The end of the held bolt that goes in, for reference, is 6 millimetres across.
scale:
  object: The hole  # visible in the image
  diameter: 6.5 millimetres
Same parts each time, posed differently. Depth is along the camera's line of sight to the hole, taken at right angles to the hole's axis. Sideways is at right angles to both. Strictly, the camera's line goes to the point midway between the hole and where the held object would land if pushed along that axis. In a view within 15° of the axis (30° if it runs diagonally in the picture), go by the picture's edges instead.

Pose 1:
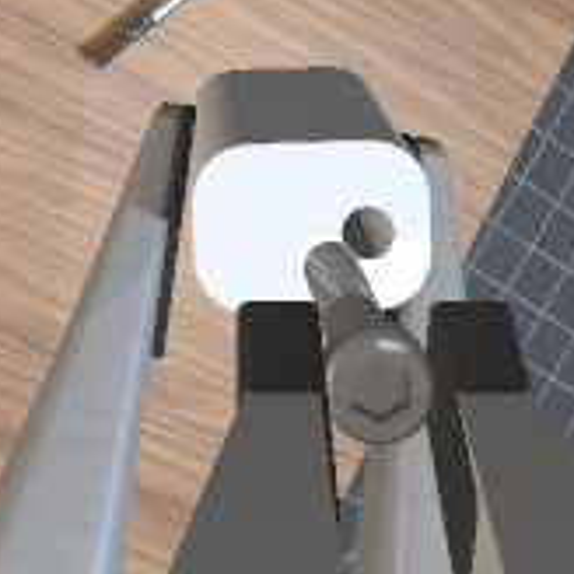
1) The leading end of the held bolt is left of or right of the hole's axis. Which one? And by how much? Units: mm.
Left, 5.4 mm
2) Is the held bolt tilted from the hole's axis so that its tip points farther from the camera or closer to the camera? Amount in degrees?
Farther, 3.2°
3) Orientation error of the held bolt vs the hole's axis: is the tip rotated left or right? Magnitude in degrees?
Left, 1.4°
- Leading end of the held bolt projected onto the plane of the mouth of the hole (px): [315, 218]

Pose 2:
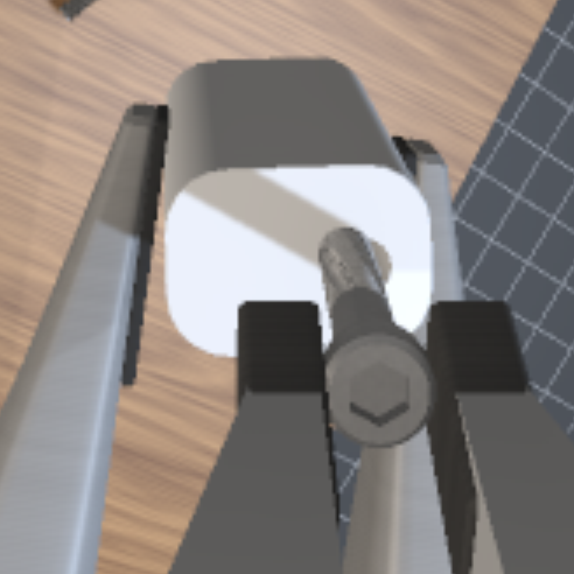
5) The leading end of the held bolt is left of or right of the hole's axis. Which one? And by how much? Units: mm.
Left, 1.2 mm
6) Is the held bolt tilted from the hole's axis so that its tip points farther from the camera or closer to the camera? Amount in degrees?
Farther, 5.0°
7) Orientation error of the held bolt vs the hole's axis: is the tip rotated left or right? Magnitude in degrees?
Right, 1.3°
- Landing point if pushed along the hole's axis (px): [345, 251]

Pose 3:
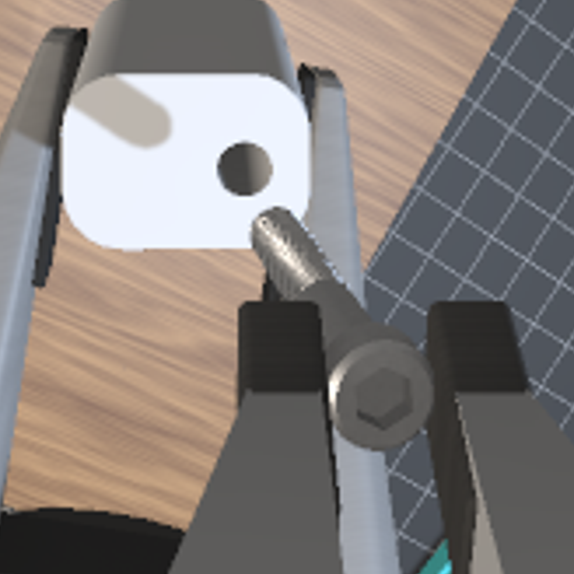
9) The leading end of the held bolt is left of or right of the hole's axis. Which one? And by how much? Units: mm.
Right, 2.5 mm
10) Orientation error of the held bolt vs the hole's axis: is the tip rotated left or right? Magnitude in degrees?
Left, 9.0°
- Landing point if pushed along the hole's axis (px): [269, 194]

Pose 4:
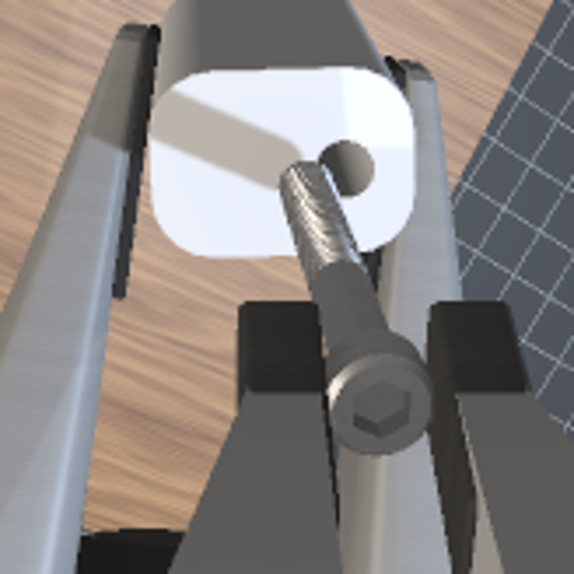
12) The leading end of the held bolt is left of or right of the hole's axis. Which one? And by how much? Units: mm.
Left, 4.6 mm
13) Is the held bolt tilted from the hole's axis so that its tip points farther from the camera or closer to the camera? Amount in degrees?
Closer, 8.9°
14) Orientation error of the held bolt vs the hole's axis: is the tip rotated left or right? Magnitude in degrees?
Left, 2.1°
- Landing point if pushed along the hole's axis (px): [303, 177]

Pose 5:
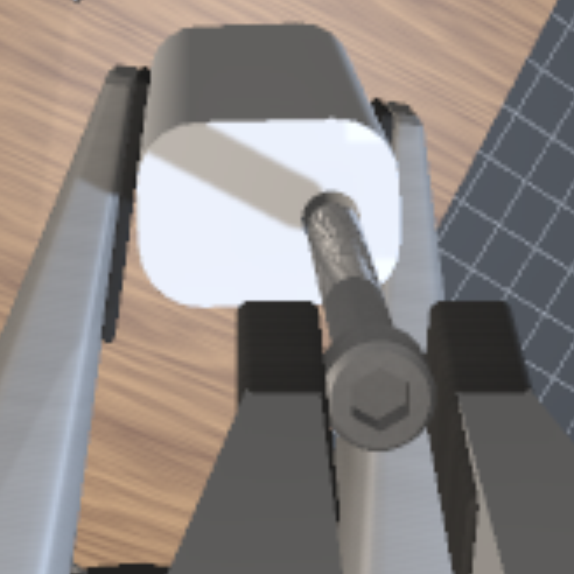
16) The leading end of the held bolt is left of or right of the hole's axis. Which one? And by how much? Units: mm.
0.0 mm
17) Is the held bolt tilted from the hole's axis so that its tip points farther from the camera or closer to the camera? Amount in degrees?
0.0°
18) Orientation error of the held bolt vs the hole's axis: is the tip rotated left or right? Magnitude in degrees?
0.0°
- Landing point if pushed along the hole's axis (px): [331, 219]

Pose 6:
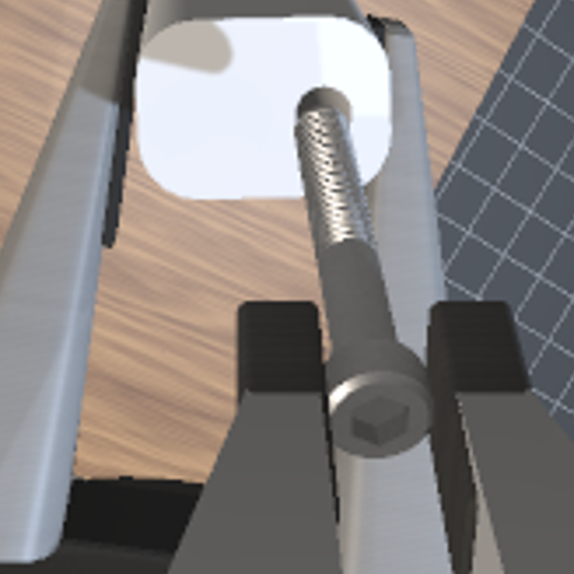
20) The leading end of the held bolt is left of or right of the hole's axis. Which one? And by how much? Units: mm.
Left, 1.2 mm
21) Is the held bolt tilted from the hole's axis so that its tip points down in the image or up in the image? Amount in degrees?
Up, 18.7°
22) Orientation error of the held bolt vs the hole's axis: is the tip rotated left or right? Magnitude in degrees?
Left, 2.2°
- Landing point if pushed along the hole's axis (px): [313, 102]

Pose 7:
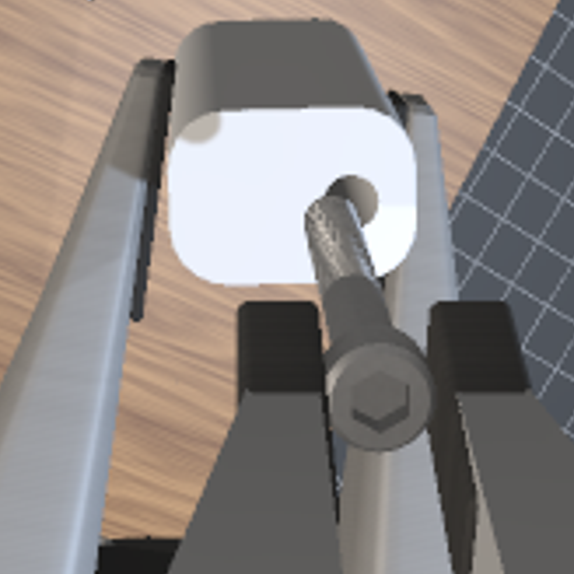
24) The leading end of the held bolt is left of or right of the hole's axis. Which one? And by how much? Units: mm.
Left, 2.8 mm
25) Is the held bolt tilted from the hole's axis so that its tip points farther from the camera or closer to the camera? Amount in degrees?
Closer, 1.5°
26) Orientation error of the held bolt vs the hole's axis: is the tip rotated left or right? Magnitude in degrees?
Left, 0.1°
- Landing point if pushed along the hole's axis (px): [320, 184]

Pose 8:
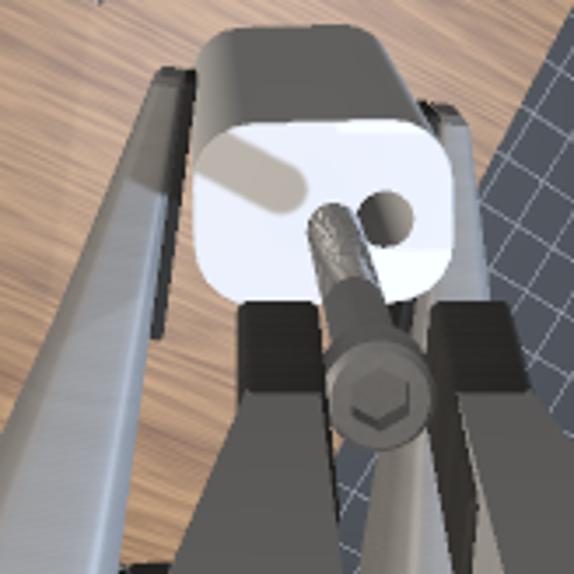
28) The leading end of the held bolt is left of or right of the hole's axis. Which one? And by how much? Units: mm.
Left, 5.7 mm
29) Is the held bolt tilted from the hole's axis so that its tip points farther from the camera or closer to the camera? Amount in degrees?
0.0°
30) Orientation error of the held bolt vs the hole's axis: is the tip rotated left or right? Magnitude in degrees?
0.0°
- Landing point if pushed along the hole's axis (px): [329, 214]
